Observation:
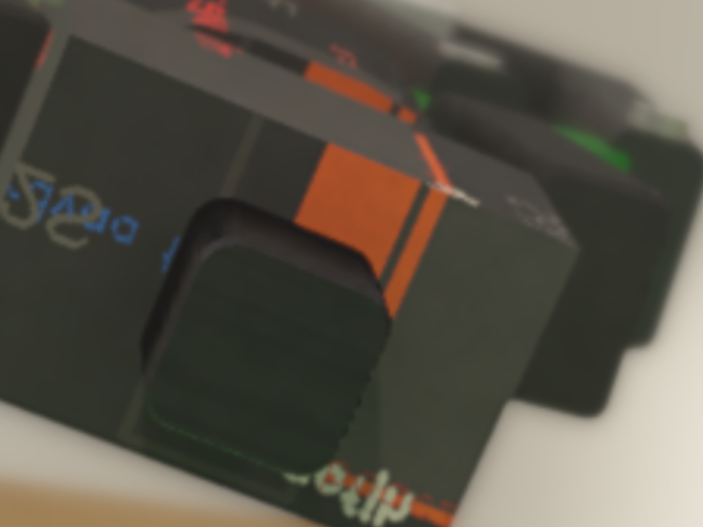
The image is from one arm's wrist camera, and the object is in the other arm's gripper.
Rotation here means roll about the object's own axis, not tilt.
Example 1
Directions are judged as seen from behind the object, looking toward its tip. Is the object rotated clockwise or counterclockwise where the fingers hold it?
Counterclockwise
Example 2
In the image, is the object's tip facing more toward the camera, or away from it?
Toward
